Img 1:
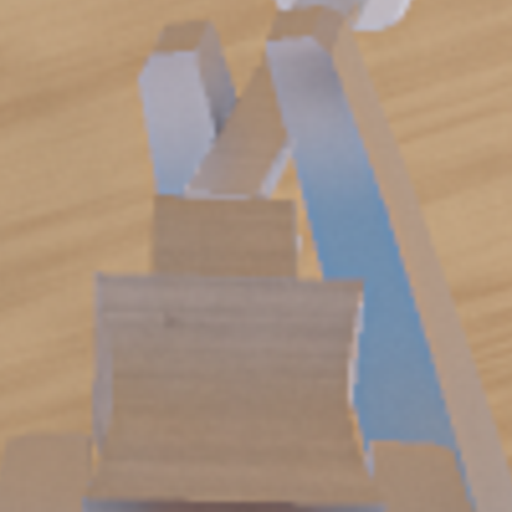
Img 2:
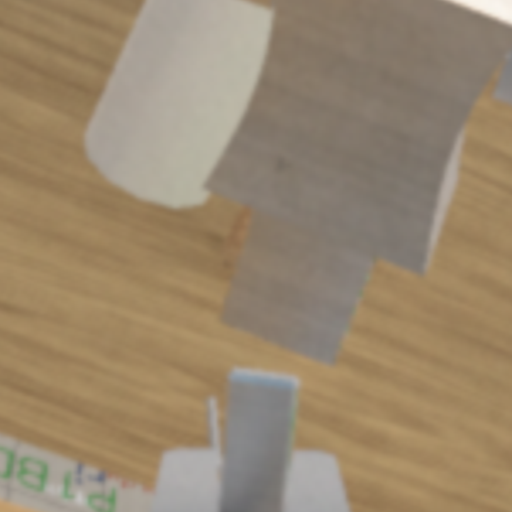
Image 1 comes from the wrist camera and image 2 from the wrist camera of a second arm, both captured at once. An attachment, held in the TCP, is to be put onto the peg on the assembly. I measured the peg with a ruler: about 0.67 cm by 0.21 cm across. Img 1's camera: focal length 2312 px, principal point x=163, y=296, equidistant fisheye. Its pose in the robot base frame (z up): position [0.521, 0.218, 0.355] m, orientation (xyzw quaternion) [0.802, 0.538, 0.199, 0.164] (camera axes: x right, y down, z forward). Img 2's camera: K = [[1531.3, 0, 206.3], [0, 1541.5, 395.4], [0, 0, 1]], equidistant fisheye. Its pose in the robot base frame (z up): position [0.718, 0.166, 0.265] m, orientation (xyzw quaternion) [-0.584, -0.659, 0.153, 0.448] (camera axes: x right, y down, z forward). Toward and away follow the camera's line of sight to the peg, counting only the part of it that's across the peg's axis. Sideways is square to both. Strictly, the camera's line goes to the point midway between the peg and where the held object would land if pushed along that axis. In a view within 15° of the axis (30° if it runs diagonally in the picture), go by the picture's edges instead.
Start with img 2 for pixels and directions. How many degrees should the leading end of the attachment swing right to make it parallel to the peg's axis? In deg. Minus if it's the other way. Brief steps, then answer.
Leading end at x=284, y=325
30 mm back along its center line: x=384, y=45
If it were straight, that would be at x=311, y=1
The difference has a component of 73.8 px right
At about 12.41 px/mm, that's 73.8 / 12.41 = 5.9 mm
Its tail end leans asin(5.9 / 30) = 11° that way, so its leading end points left
Answer: 11

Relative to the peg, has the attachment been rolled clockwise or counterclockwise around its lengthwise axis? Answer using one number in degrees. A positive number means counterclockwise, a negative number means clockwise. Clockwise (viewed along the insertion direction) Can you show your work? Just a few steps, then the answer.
Across its leading end, its midline runs from x=226, y=302 to x=341, y=348
Matched to the peg, that would run from x=225, y=305 to x=342, y=345
So it's rolled about 5° clockwise
Answer: -5

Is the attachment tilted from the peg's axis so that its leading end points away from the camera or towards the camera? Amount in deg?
13° away

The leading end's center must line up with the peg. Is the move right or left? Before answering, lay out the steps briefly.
Leading end at x=284, y=325, peg at x=263, y=374
Gap along the axis ≈ 4.9 mm
Pushed straight on, it lands at x=279, y=373
Its miss has a component of 16.0 px right
Scale that way ≈ 10.9 px/mm
Offset = 16.0 / 10.9 = 1.5 mm
Answer: Left
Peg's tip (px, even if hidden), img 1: x=219, y=208
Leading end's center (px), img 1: x=223, y=228
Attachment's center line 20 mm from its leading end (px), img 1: x=225, y=393
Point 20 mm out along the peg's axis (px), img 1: x=158, y=320
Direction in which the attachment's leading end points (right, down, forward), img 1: [0.01, -0.61, 0.79]
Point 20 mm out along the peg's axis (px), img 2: x=280, y=169
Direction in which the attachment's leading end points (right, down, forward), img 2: [-0.23, 0.70, 0.67]
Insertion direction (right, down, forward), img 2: [-0.05, 0.86, 0.50]
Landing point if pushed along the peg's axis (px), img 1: x=236, y=203
